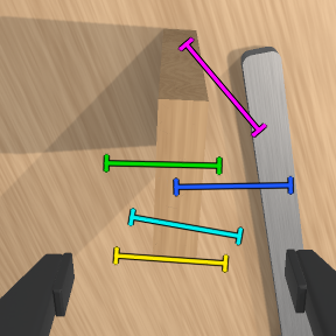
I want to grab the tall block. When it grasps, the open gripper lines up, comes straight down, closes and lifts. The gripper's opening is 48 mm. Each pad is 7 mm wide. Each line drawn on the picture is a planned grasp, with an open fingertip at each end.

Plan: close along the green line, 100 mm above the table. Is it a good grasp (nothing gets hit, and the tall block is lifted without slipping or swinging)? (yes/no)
yes
